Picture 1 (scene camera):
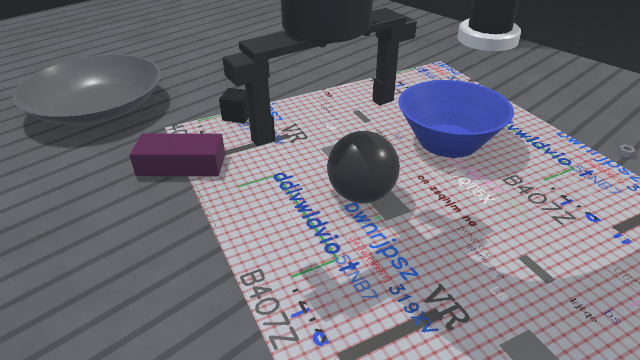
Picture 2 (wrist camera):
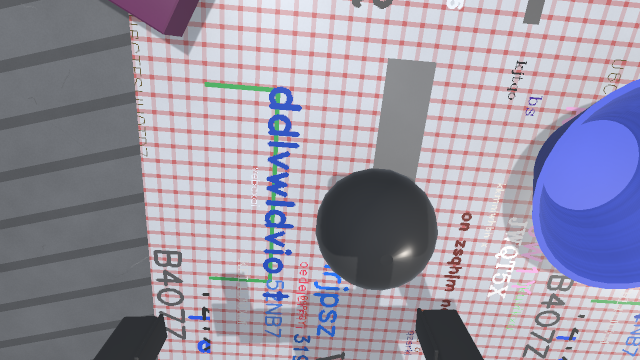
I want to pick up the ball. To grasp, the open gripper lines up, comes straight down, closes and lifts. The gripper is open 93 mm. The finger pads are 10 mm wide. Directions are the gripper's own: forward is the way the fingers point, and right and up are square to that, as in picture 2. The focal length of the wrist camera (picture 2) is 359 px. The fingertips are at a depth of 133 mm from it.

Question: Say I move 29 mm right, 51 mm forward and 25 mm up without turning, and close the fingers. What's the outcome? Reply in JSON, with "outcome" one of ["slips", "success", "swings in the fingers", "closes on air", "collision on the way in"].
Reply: {"outcome": "slips"}

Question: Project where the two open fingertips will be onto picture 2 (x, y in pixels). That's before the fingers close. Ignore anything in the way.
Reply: (260, 205) and (451, 201)

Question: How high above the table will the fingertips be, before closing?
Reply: 44 mm

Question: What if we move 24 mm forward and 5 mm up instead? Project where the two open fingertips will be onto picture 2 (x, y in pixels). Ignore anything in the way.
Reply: (185, 275) and (402, 270)

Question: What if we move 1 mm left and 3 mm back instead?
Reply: (160, 331) and (416, 326)

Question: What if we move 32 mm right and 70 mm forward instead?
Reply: (272, 233) and (439, 230)

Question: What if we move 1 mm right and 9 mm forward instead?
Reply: (177, 309) and (413, 304)
